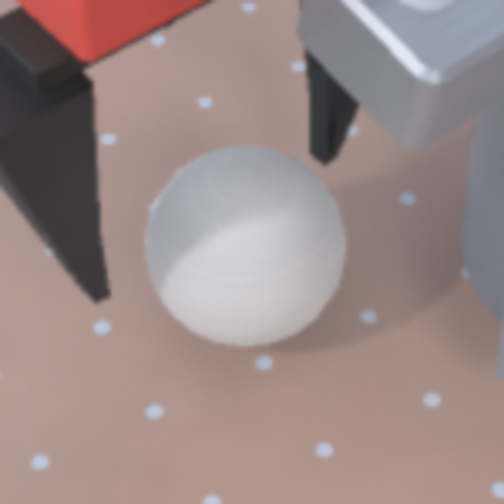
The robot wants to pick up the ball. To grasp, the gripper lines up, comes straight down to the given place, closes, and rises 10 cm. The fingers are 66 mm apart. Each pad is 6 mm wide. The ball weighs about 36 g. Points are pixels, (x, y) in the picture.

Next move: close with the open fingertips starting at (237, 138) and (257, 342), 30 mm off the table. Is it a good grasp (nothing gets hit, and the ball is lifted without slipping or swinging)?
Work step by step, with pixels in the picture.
Way in: clear.
The fingers overlap it by 19 mm from their tips.
Width at the pads: 46 mm
Once gripped, the pads press on it about 10° from head-on.
Weight: about 36 g
Center of mass: (245, 246), 1 mm horizontally from the middle of where it's gripped
The pads can hold that.
Answer: Yes
